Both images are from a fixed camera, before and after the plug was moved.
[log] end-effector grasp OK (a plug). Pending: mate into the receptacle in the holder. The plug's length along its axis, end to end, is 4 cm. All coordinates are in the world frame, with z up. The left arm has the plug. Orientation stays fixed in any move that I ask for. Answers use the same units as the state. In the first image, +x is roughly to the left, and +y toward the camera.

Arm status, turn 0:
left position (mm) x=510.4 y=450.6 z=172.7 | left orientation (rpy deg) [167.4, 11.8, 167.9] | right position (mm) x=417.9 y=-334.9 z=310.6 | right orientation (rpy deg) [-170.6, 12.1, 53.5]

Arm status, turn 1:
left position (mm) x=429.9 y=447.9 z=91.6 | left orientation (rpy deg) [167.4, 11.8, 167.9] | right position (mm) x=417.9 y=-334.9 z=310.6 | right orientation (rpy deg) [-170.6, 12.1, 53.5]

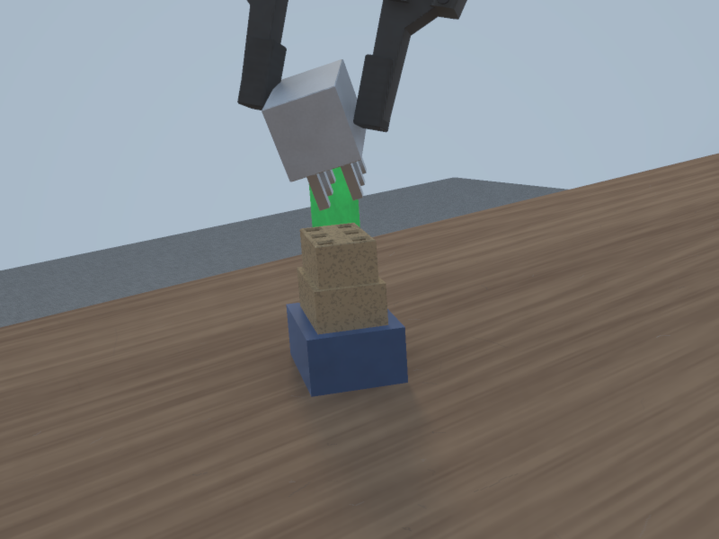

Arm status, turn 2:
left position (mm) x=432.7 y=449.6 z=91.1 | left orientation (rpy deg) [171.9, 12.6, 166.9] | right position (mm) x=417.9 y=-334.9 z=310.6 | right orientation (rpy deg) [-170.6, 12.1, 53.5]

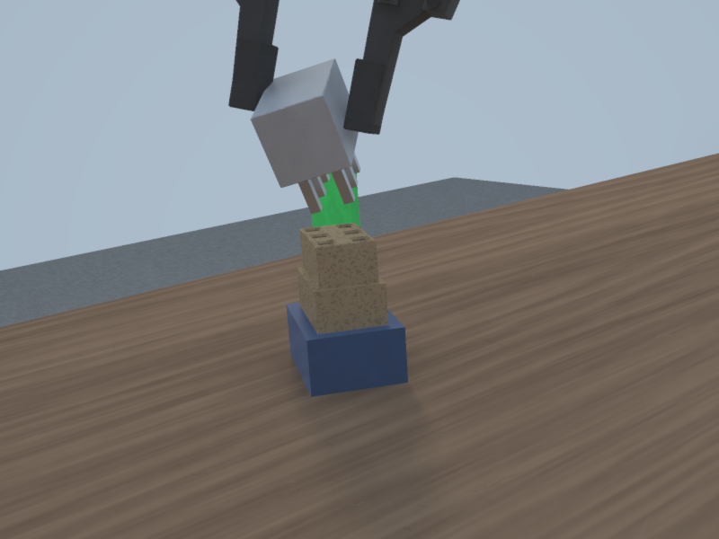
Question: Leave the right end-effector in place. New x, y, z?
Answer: x=417.9 y=-334.9 z=310.6
